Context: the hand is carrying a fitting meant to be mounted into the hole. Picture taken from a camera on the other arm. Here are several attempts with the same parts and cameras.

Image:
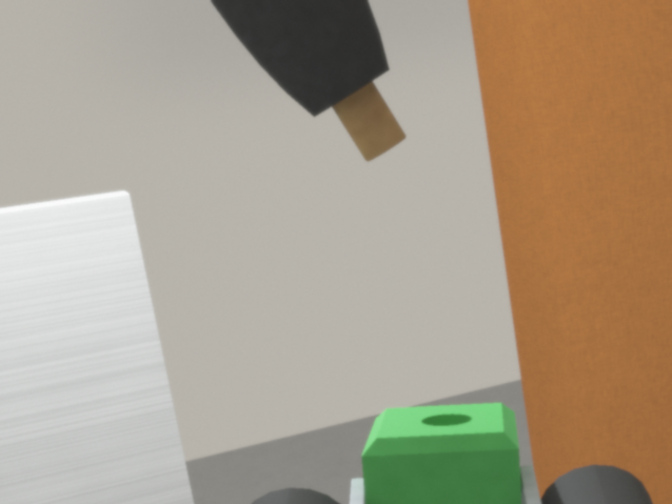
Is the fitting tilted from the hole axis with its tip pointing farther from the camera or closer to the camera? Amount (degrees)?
farther, 5 deg
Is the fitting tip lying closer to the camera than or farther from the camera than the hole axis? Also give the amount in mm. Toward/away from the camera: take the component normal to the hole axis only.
closer, 1.1 mm
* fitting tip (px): (386, 149)
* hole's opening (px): (446, 419)
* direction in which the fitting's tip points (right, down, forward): [0.51, 0.81, 0.29]

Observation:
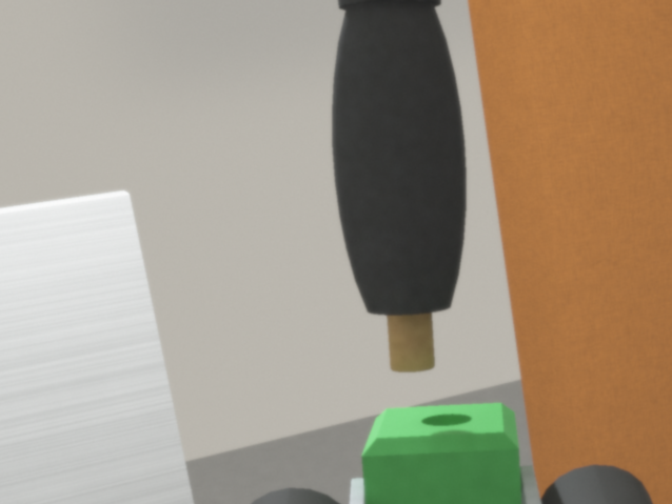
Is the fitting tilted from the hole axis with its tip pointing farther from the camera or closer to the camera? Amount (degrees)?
0 deg
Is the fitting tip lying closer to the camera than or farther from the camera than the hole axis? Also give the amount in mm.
farther, 1.1 mm
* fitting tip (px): (412, 368)
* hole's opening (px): (446, 419)
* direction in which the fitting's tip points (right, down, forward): [0.05, 0.98, 0.21]

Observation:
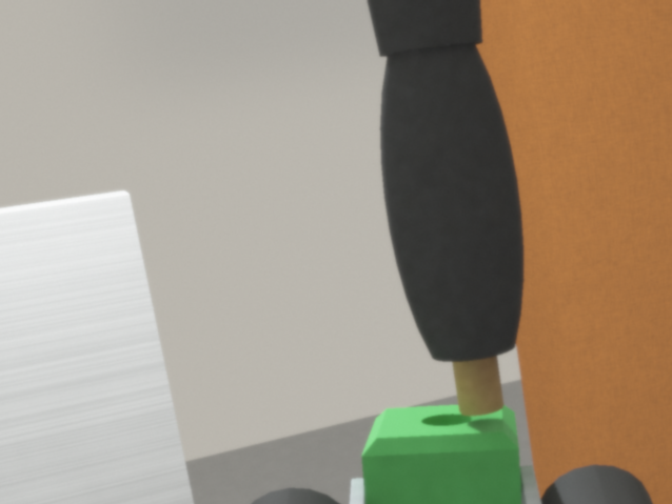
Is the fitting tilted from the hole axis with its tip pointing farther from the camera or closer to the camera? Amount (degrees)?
farther, 2 deg
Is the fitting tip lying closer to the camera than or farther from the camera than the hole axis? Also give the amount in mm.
closer, 0.9 mm
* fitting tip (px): (481, 409)
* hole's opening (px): (446, 419)
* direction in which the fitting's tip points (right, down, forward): [0.13, 0.96, 0.24]

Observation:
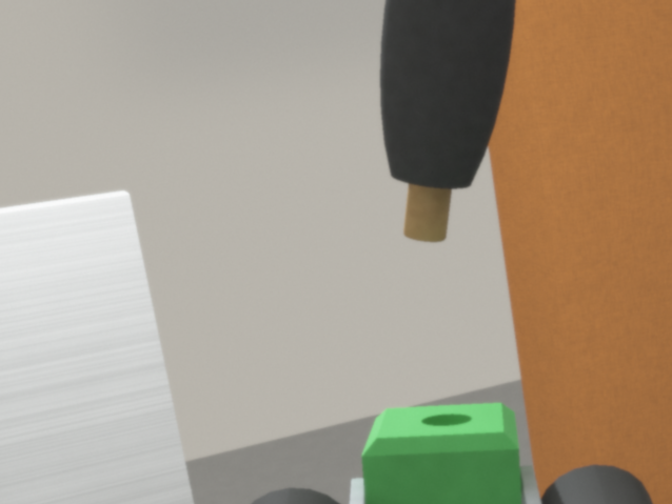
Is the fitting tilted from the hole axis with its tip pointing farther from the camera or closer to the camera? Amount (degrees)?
farther, 9 deg
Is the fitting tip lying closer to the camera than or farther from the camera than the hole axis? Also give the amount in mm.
farther, 8.6 mm
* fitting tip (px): (424, 236)
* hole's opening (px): (446, 419)
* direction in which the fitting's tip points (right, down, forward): [-0.13, 0.93, 0.35]

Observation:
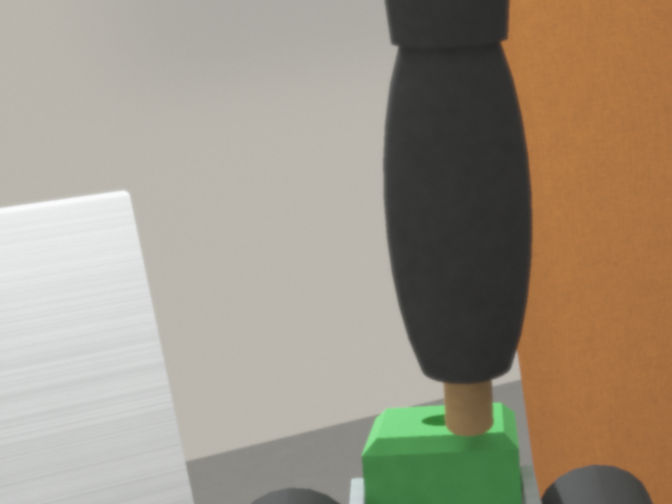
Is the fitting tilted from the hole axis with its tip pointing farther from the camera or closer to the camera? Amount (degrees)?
farther, 11 deg
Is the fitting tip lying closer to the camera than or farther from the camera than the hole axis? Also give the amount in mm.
closer, 8.2 mm
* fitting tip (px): (469, 426)
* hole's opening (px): (446, 419)
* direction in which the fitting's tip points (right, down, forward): [0.04, 0.92, 0.39]
